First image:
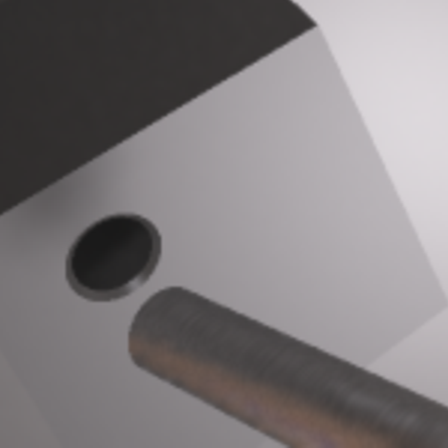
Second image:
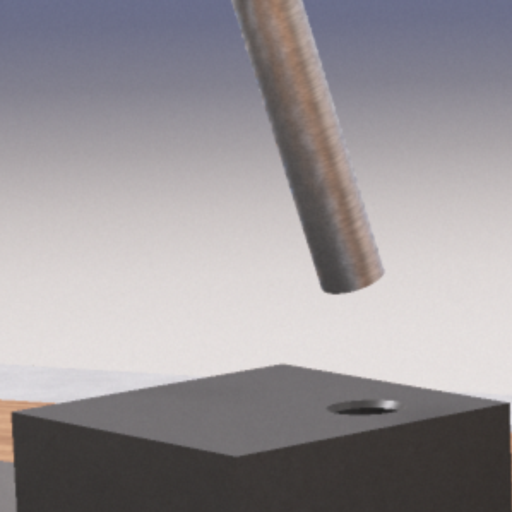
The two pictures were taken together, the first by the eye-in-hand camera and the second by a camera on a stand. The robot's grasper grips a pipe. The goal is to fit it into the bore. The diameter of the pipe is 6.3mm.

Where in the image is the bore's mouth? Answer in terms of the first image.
(114, 257)
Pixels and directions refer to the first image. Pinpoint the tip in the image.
(165, 328)
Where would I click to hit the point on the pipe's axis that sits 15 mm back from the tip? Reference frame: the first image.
(281, 386)
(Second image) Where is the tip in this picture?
(352, 279)
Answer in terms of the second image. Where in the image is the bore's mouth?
(366, 407)
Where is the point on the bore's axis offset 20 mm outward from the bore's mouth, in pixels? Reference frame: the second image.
(358, 202)
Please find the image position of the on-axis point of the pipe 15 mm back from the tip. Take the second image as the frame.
(309, 137)
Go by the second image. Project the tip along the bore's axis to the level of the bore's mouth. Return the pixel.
(357, 408)
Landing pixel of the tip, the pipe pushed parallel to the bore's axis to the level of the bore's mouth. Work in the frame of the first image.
(125, 253)
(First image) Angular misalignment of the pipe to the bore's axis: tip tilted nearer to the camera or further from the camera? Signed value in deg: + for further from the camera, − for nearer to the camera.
2
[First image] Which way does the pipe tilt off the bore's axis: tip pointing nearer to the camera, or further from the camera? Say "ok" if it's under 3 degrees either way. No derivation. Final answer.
ok
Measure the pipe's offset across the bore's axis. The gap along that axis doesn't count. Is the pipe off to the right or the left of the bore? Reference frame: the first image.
It's off to the right.
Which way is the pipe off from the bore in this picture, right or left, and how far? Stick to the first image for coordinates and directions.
Right, 1 mm
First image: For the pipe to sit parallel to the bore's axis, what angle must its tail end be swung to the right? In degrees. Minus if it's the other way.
-19
